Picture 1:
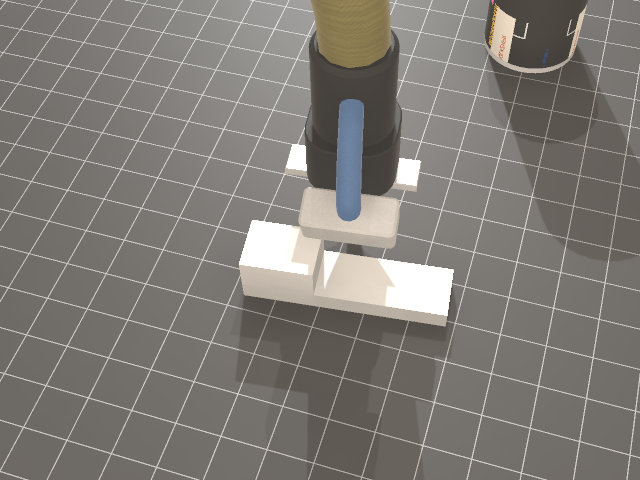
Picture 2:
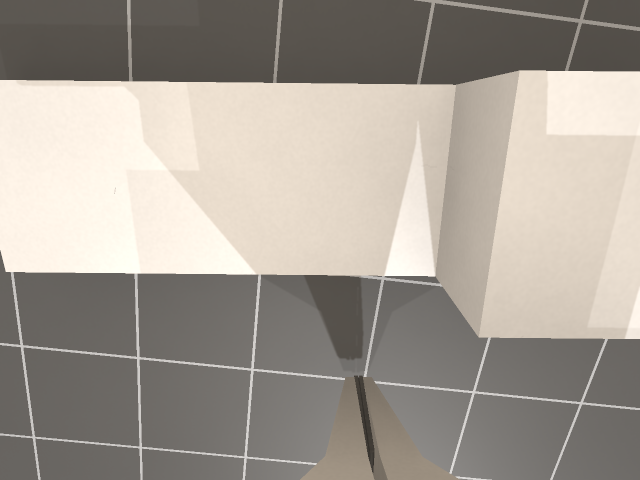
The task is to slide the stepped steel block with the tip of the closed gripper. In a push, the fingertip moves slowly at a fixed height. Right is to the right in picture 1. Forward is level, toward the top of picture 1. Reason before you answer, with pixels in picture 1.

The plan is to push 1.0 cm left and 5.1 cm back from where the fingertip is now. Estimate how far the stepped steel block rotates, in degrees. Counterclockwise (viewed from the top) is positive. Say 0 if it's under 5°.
Center of mass: (323, 272)
Path: (352, 221) to (339, 282)
Looking along the push, its line passes 1.1 cm left of the center of mass.
Pushing on the left turns it clockwise.
Answer: -18
